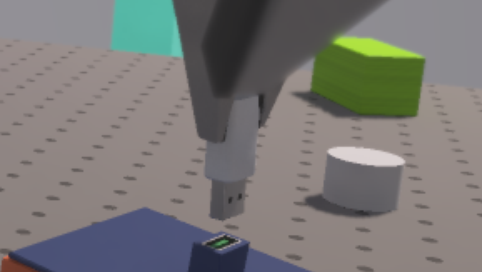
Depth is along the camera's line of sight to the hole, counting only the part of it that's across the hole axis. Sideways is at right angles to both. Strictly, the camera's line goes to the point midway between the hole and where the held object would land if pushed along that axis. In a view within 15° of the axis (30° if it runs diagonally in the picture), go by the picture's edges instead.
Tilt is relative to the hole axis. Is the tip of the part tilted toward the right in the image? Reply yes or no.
yes
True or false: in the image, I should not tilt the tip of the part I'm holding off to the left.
False
